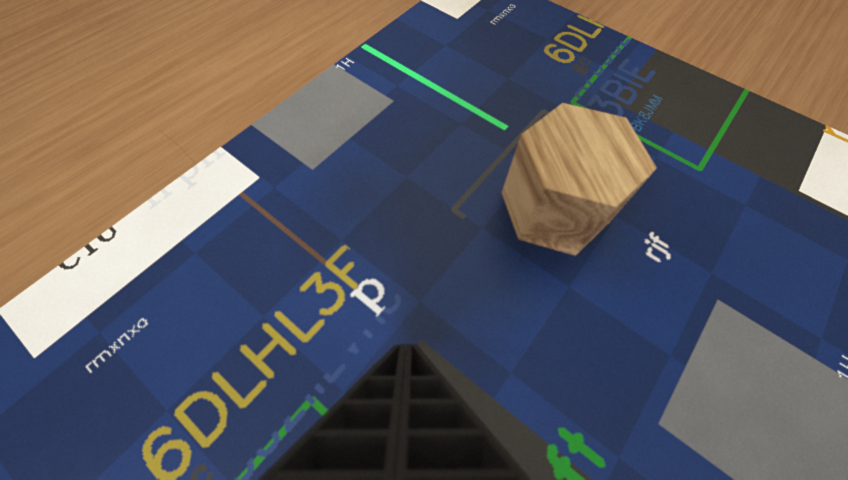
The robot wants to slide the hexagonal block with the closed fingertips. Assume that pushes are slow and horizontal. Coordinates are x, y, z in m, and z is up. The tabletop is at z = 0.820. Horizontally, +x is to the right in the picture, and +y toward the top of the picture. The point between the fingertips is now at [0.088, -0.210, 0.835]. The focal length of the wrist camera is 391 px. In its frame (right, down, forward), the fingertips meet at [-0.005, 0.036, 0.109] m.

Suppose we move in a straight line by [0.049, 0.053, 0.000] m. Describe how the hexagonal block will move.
It slides along with almost no turn.

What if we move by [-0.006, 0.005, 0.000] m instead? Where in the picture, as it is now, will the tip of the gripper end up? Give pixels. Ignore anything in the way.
[386, 352]

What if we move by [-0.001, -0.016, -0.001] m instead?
[402, 436]

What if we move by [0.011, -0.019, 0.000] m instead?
[445, 448]
